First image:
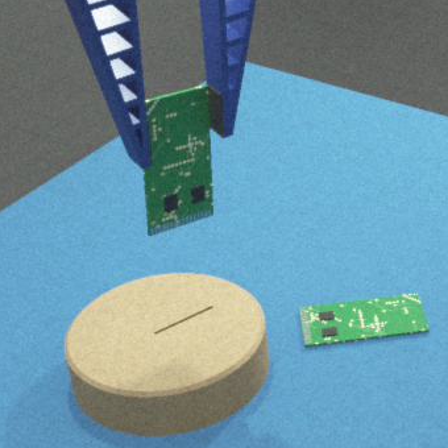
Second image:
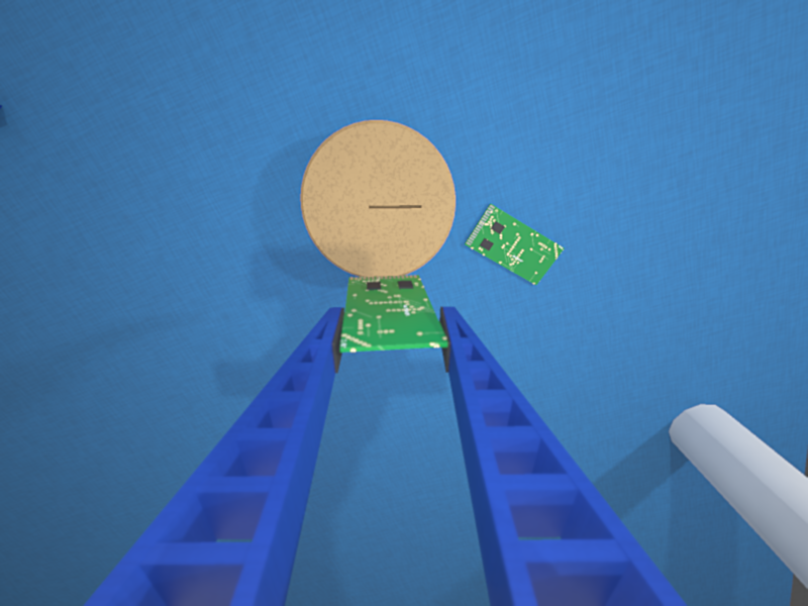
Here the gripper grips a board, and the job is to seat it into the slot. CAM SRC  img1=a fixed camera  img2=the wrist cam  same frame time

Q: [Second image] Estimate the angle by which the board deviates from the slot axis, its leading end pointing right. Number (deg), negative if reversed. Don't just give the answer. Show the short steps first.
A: Leading end at (384, 277)
50 mm back along its center line: (391, 324)
If it were straight, that would be at (379, 324)
The difference has a component of 12.2 px right
At about 2.86 px/mm, that's 12.2 / 2.86 = 4.3 mm
Its rear end leans asin(4.3 / 50) = 5° that way, so its leading end points left
Final answer: -5

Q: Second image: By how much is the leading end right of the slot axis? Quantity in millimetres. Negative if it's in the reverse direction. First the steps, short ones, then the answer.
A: Leading end at (384, 277), slot at (395, 206)
Gap along the axis ≈ 71.0 mm
Pushed straight in, it lands at (387, 242)
Its miss has a component of 7.4 px left
Scale that way ≈ 1.54 px/mm
Offset = 7.4 / 1.54 = 4.8 mm
Final answer: -4.8

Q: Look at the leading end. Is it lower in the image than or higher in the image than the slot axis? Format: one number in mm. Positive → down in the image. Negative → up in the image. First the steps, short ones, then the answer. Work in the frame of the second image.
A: Leading end at (384, 277), slot at (395, 206)
Gap along the axis ≈ 71.0 mm
Pushed straight in, it lands at (387, 242)
Its miss has a component of 35.2 px down in the image
Scale that way ≈ 1.55 px/mm
Offset = 35.2 / 1.55 = 22.7 mm
Final answer: +22.7

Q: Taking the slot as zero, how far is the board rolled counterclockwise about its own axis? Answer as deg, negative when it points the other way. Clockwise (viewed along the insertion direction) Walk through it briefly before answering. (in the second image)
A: Across its leading end, its midline runs from (348, 278) to (418, 276)
Matched to the slot, that would run from (348, 278) to (418, 276)
So it's rolled about 0°
Final answer: 0
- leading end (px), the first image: (181, 225)
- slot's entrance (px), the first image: (184, 319)
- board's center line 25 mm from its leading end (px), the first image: (178, 177)
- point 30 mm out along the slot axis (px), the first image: (176, 271)
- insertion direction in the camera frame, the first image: [0.00, 0.82, 0.57]
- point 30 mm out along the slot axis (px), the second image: (394, 214)
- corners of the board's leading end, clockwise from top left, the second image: (348, 277), (418, 274), (418, 277), (349, 280)
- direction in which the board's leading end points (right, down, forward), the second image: [-0.09, -0.39, 0.91]
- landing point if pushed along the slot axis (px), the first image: (199, 345)
